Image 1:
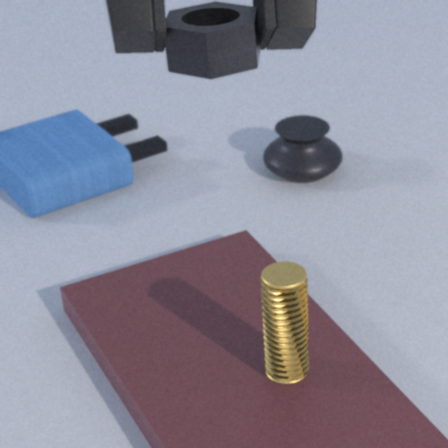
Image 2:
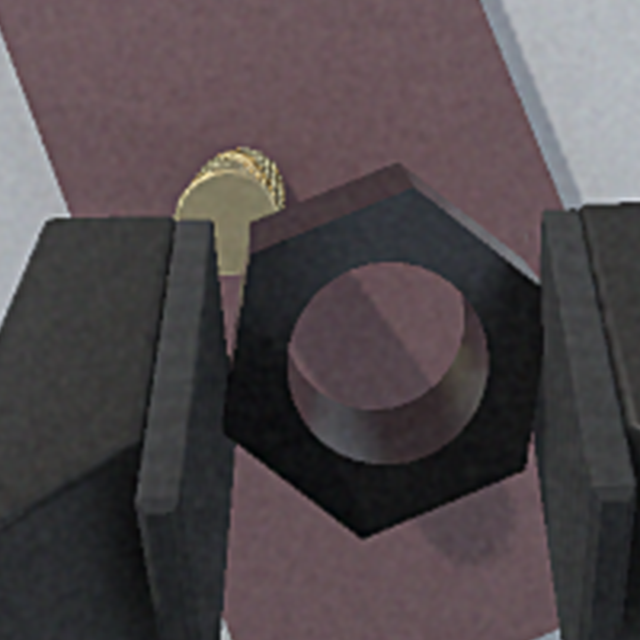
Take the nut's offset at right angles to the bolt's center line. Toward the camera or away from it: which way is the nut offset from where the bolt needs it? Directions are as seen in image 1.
Toward
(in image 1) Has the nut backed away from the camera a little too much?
No
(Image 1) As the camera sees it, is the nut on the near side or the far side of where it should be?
the near side
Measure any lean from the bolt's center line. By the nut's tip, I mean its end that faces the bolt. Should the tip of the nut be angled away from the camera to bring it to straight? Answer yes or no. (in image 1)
yes
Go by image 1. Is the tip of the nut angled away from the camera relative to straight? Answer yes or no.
no
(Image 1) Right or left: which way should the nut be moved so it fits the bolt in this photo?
right
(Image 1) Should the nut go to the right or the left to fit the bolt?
It should go to the right.
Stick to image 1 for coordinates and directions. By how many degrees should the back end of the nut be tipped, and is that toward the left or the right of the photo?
2°, toward the right.
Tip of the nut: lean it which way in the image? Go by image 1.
Left
